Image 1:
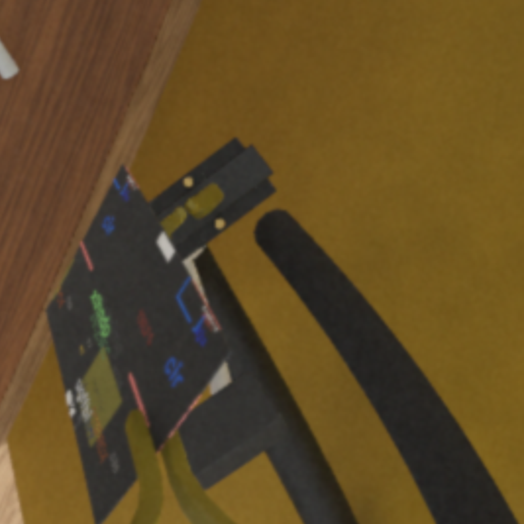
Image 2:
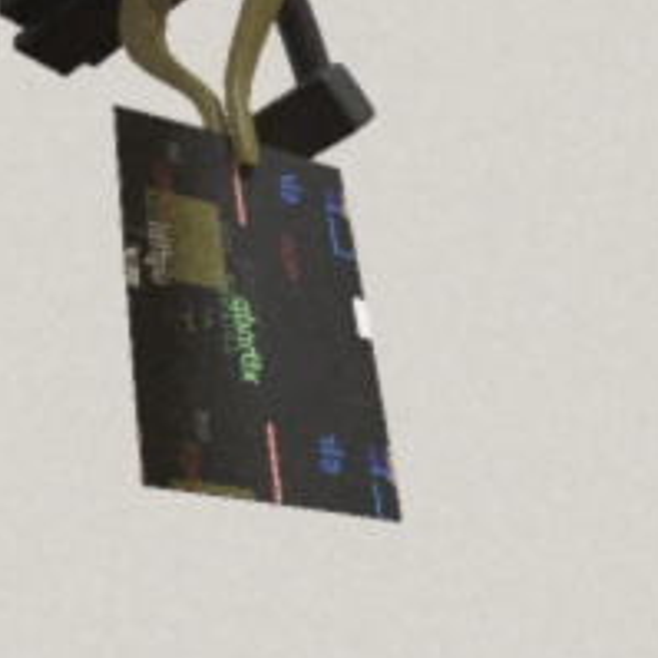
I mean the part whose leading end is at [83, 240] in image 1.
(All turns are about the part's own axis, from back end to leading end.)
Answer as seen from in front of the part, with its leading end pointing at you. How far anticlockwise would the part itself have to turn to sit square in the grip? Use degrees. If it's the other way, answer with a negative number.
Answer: -19.2

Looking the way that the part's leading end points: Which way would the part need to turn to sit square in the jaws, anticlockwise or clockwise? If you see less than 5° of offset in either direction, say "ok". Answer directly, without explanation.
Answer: anticlockwise

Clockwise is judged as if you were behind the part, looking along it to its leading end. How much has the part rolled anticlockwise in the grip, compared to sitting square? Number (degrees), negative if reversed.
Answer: -19.2
